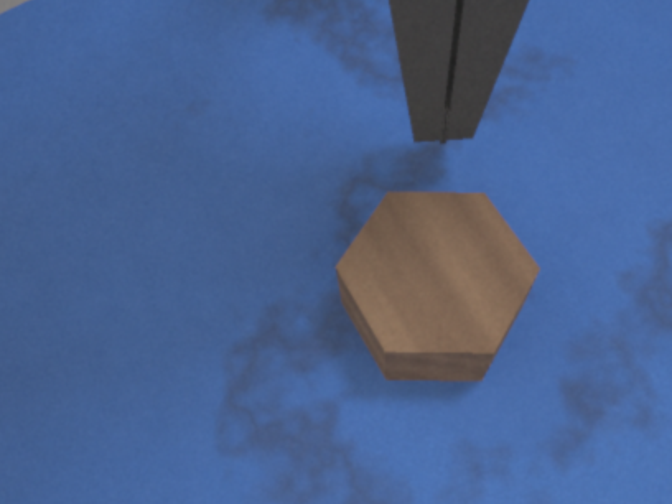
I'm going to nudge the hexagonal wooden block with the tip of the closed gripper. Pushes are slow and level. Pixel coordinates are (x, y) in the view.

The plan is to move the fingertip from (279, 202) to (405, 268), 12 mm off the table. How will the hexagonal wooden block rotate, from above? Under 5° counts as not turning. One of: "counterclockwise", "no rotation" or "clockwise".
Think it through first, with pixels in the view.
In the view, it goes mostly right.
The center of mass is at (434, 286).
The push's line passes through the center of mass.
Pushing right, through the center of mass, slides it with almost no turn.
Answer: no rotation
